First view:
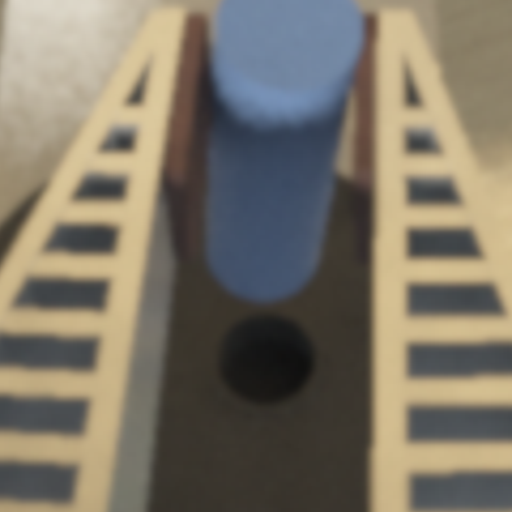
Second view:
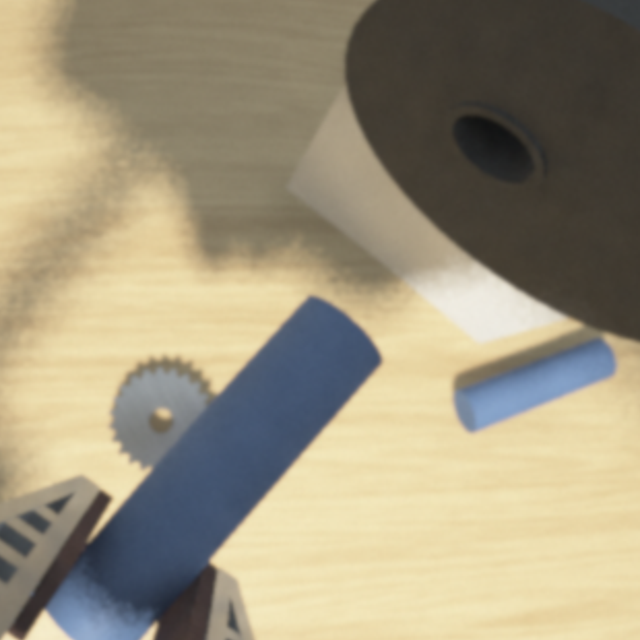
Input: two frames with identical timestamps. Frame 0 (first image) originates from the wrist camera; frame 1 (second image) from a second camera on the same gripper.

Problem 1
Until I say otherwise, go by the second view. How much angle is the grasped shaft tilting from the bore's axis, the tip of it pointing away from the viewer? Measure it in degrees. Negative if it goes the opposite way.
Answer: 1
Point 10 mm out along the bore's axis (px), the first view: (263, 338)
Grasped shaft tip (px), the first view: (262, 248)
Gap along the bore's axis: 41 mm
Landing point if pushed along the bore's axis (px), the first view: (274, 344)
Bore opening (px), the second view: (492, 149)
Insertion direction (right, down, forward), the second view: [0.58, -0.81, 0.10]

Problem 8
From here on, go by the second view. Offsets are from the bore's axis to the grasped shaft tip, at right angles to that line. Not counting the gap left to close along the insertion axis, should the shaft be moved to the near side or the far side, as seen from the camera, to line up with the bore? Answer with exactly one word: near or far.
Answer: near

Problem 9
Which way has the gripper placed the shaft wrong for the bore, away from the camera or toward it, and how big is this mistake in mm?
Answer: Away from the camera, 2 mm.
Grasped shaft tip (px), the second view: (344, 330)
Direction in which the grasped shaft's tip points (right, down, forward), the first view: [-0.12, 0.58, 0.80]
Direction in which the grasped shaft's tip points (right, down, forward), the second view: [0.65, -0.75, 0.12]
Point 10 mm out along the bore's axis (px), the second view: (462, 189)

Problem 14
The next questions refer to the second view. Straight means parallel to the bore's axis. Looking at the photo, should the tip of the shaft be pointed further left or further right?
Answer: It should be pointed further left.

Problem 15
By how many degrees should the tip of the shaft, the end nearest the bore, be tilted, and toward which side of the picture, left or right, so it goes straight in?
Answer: 5° to the left
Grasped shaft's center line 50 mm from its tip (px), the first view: (283, 75)
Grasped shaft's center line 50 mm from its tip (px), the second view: (125, 578)
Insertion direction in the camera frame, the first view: [-0.03, 0.59, 0.81]
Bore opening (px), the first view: (266, 358)
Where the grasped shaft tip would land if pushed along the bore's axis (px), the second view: (481, 149)

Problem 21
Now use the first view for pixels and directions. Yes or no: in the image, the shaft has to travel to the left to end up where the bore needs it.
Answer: Yes

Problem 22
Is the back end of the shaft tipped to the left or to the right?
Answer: right

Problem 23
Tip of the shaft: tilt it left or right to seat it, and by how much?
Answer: Right by 5°
